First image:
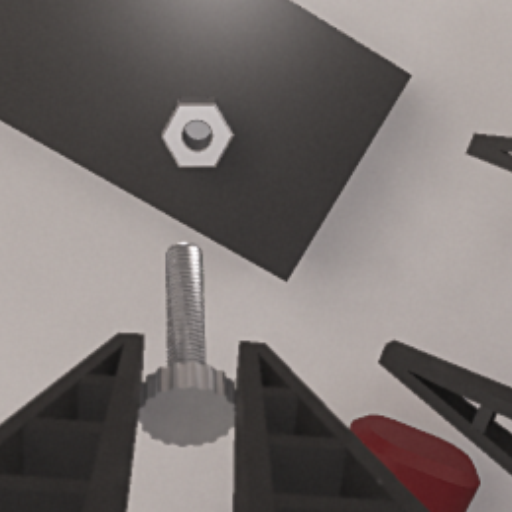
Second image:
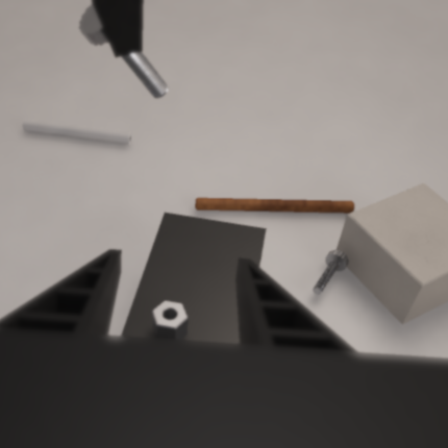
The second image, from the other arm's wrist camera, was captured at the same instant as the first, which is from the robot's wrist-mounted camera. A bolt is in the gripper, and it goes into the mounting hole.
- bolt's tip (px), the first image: [184, 253]
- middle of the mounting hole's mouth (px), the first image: [197, 136]
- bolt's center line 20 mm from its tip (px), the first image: [187, 402]
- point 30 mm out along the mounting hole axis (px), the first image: [193, 165]
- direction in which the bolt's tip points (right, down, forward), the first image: [-0.03, -0.81, 0.59]
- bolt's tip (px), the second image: [160, 91]
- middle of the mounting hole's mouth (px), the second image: [169, 313]
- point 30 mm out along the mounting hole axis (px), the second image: [169, 249]
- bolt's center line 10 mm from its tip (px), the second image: [134, 58]
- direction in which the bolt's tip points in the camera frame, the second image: [0.49, 0.38, 0.79]
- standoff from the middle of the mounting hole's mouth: 80 mm
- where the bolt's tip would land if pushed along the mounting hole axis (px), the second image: [165, 314]
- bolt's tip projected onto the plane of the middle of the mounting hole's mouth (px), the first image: [196, 144]

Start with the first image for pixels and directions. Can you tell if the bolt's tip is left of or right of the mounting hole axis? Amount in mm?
0 mm

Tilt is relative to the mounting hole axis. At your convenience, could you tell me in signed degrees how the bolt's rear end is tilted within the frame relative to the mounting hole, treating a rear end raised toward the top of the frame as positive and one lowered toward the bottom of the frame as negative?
-32°

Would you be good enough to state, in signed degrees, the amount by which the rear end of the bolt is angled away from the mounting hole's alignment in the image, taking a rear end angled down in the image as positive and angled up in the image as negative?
+32°

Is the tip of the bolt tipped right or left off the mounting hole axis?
left

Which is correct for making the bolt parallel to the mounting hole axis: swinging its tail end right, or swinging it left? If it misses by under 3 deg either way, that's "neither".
neither

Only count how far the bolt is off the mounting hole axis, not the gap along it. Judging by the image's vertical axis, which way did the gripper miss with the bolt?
Down

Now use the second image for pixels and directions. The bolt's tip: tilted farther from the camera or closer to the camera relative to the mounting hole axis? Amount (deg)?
farther, 12 deg

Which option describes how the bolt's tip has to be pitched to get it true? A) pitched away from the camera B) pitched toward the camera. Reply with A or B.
B

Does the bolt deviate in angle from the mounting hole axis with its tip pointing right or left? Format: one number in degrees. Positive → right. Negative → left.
31
